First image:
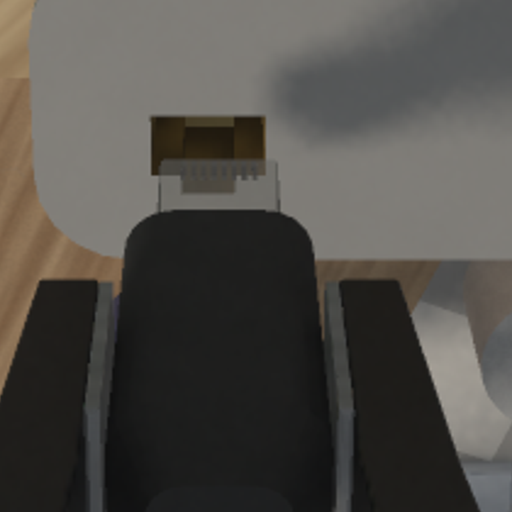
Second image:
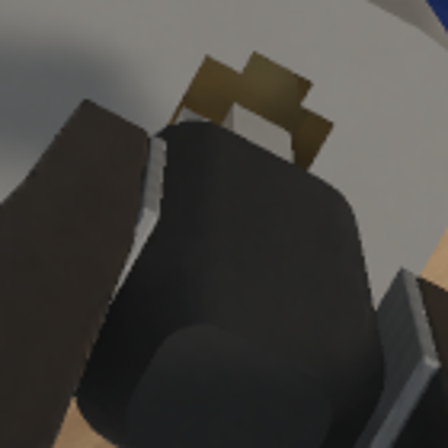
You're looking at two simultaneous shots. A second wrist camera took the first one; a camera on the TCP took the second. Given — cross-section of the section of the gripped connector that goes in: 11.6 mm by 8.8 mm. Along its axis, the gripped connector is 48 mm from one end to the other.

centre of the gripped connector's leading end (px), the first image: (218, 188)
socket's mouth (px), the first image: (208, 145)
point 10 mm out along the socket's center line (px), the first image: (207, 195)
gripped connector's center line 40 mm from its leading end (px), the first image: (219, 459)
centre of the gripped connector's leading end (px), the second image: (228, 176)
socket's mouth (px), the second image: (249, 126)
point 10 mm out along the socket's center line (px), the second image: (251, 158)
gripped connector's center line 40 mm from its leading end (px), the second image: (228, 363)
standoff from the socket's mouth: 11.6 mm
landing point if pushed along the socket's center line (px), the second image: (228, 138)
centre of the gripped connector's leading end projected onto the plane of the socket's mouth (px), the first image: (218, 131)
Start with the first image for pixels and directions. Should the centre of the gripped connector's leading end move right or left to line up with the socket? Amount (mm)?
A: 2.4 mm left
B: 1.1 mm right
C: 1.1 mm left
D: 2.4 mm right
C
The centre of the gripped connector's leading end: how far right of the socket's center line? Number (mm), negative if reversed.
1.1
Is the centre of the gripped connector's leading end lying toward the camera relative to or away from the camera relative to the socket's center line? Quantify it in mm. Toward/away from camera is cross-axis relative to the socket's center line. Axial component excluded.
toward, 1.8 mm
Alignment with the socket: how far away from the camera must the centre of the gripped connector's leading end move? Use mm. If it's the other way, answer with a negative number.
1.8
